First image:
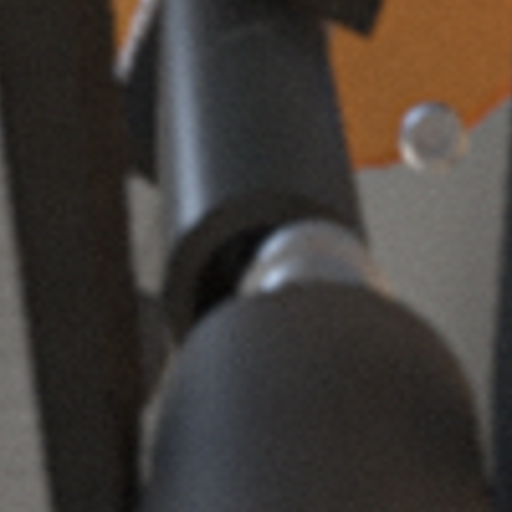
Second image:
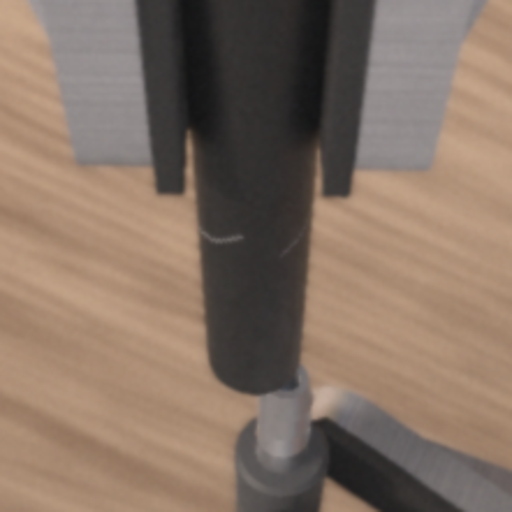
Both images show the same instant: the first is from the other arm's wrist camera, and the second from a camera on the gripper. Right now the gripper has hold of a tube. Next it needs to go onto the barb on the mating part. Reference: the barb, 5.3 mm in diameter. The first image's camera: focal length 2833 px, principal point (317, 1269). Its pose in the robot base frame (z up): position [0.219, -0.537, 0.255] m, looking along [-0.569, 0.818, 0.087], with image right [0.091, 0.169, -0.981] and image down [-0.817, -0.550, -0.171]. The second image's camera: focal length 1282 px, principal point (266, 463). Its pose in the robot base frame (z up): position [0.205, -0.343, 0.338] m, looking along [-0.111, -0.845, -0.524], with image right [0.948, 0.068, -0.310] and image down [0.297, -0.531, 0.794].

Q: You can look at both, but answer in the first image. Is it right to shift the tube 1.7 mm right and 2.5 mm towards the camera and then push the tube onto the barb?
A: No. Swing the tube's rear end 2° right, pivoting on its leading end. Then make that move, and guide it straight on.
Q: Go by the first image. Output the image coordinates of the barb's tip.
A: (317, 284)
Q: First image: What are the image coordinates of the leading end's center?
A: (268, 305)
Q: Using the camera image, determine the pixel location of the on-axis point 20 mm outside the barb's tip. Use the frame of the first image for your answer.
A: (317, 143)
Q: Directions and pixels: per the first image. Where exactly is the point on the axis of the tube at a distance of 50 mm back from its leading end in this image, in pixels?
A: (240, 6)
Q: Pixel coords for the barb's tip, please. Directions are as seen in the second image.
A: (286, 378)
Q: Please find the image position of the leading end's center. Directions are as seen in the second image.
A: (254, 353)
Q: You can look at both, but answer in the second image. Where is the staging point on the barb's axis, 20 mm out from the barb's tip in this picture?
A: (293, 261)
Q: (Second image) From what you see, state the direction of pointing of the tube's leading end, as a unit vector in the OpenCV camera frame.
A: [-0.01, 0.35, 0.94]
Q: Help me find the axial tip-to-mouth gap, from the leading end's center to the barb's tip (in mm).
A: 6.0 mm
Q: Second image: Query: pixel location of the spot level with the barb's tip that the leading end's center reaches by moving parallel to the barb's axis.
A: (253, 384)
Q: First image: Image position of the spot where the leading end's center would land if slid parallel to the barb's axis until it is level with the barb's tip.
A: (266, 355)
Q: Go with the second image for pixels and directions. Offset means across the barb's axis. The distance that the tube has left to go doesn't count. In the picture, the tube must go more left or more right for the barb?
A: More right
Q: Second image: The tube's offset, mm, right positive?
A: -2.9 mm
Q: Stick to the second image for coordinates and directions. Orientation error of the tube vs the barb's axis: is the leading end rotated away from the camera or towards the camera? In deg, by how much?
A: Away, 3°
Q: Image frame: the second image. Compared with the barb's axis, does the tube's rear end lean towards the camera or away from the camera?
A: Towards
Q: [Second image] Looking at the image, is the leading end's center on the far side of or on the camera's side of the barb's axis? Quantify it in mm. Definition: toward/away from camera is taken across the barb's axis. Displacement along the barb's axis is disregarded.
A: Camera's side, 0.8 mm
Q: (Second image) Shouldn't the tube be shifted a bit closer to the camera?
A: No
